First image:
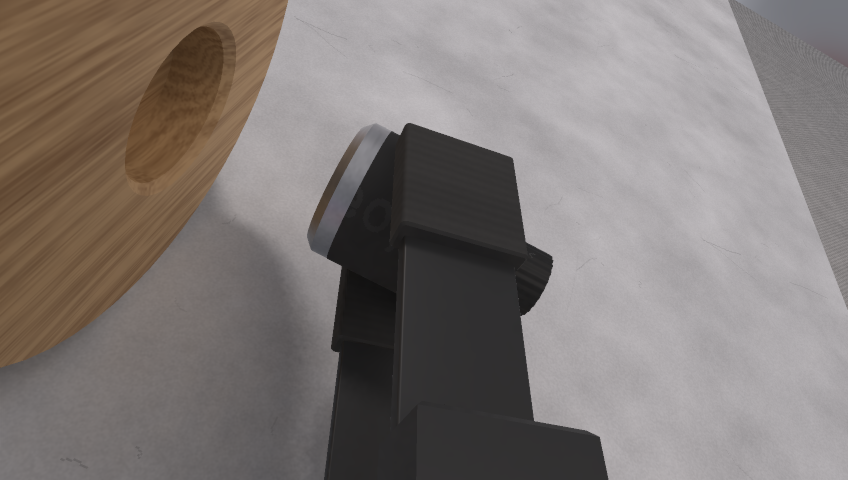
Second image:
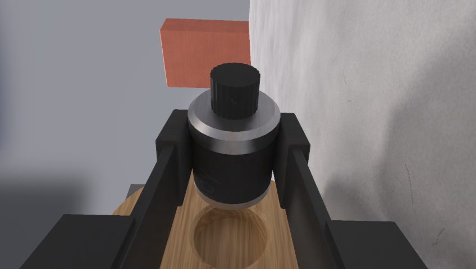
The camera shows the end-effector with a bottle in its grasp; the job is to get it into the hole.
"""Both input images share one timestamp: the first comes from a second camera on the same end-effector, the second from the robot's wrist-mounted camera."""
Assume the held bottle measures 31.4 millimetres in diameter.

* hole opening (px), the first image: (186, 112)
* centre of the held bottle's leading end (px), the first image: (336, 183)
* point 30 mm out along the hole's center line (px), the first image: (314, 178)
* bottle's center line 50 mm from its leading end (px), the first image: (533, 284)
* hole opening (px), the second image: (230, 232)
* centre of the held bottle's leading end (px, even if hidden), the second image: (232, 181)
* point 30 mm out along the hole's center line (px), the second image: (231, 192)
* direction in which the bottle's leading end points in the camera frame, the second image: [-0.04, 0.76, 0.64]
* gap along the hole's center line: 34.5 mm
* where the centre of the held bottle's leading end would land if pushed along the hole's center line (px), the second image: (231, 229)
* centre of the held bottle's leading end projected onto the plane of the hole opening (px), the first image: (191, 108)
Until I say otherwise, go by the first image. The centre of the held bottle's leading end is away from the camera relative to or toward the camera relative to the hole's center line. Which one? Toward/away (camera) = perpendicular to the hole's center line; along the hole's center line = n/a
away
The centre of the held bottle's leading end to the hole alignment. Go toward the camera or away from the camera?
toward
